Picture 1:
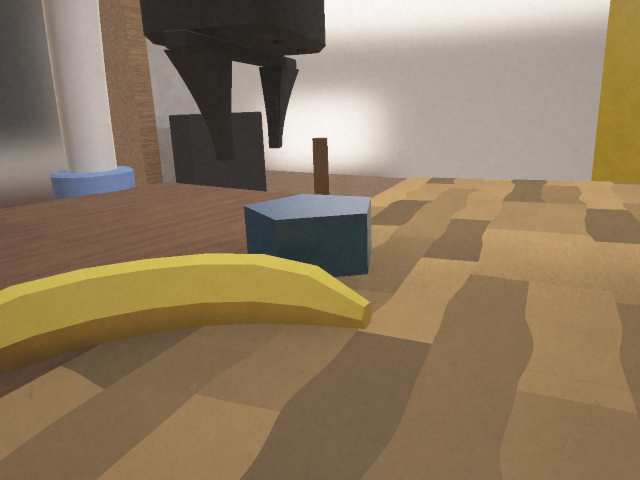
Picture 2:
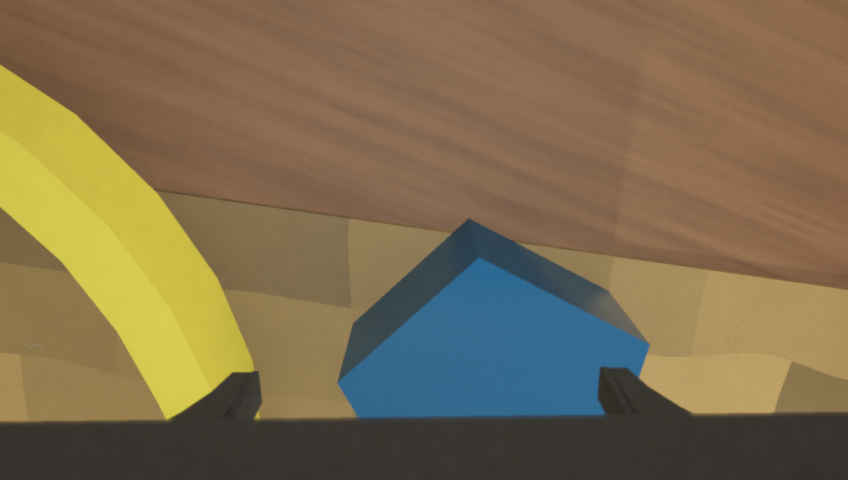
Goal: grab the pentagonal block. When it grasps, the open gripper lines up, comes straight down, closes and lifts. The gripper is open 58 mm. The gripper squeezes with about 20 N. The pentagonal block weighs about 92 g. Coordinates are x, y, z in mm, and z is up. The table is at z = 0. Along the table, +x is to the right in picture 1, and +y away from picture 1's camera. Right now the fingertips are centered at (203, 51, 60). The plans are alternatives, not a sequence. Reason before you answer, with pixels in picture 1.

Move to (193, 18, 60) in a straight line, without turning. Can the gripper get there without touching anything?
Path of the gripper's tip: (253, 153) to (220, 160)
Height above the table: 60 mm to 60 mm
Nothing is in the way.
Answer: Yes.

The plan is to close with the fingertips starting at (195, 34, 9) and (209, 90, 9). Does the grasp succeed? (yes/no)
Open fingertips: (239, 260) and (278, 232)
Their height above the table: 9 mm
Way in: clear.
The fingers overlap it by 22 mm from their tips.
They meet a corner or a slope.
That's too steep for friction to hold.
Answer: no
